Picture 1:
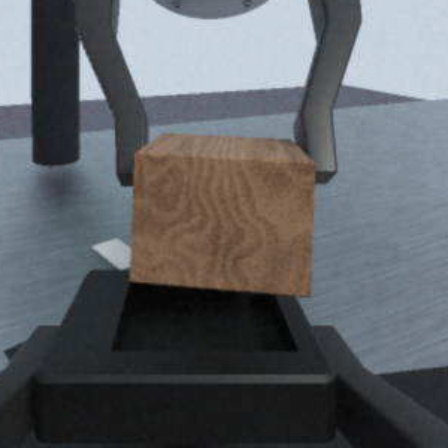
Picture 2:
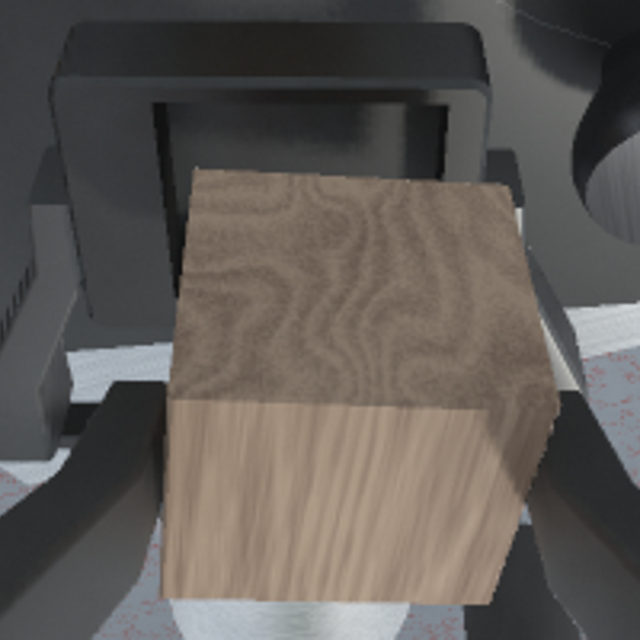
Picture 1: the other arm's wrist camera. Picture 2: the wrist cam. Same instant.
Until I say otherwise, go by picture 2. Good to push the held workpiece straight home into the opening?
No. Swing the held workpiece's rear end 2° to the left, pivoting on its leading end. Roll it 6° anticlockwise, as seen from its rear end. Move the held workpiece 6.8 mm to the left and 1.1 mm away from the viewer. Then slide it straight in.

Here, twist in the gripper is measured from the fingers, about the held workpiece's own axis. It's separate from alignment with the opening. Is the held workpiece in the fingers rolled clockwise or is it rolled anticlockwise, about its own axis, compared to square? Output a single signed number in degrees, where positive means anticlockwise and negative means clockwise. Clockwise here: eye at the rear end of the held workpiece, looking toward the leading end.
-6
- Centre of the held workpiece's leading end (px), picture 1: [220, 256]
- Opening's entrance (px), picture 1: [201, 305]
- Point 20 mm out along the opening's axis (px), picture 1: [201, 248]
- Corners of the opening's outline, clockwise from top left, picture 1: [132, 273], [266, 273], [299, 351], [110, 351]
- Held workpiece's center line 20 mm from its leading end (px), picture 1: [222, 199]
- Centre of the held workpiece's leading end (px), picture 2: [336, 278]
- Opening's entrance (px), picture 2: [302, 207]
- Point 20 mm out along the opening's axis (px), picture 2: [298, 297]
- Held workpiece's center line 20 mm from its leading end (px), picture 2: [340, 384]
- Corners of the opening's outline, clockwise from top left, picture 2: [151, 102], [449, 104], [434, 299], [174, 297]
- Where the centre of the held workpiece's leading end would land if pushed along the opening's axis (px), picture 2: [336, 204]
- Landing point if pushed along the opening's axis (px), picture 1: [220, 304]
